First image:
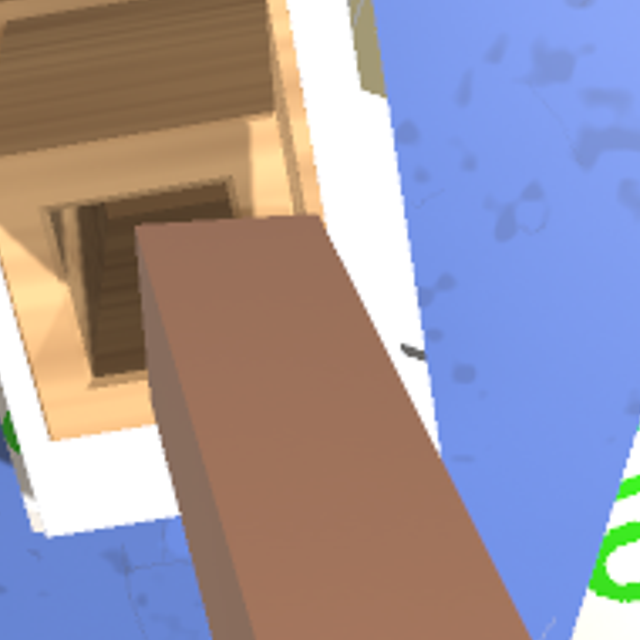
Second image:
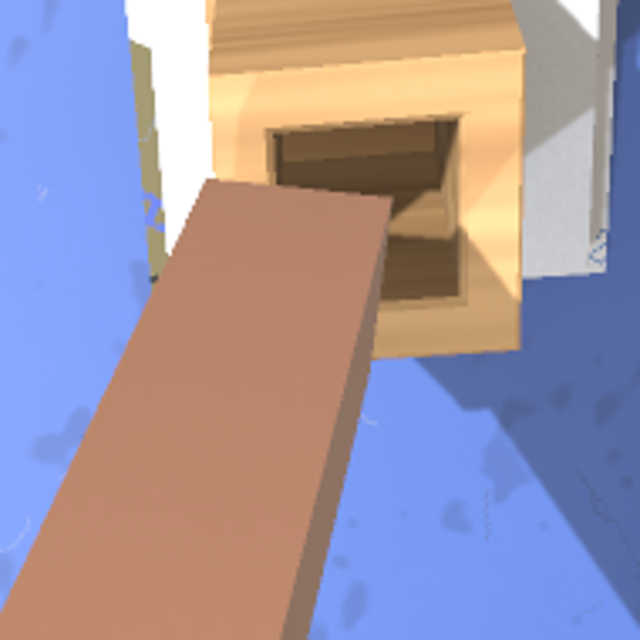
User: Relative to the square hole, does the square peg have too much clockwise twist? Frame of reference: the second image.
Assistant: Yes.
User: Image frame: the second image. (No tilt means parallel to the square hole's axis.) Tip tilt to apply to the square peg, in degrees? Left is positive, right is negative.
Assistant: +7°
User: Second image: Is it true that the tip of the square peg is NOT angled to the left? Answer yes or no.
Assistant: yes
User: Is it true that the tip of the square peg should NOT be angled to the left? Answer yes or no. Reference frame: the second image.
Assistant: no
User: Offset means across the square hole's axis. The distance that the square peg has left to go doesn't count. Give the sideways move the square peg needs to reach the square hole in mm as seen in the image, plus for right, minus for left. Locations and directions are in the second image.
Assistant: +7.3 mm
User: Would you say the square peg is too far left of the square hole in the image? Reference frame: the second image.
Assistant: Yes
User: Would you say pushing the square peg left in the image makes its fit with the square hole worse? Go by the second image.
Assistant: Yes
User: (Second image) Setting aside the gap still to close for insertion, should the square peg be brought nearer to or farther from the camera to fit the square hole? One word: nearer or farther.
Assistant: nearer
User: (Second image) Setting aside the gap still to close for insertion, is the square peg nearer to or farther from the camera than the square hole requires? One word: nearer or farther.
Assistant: farther
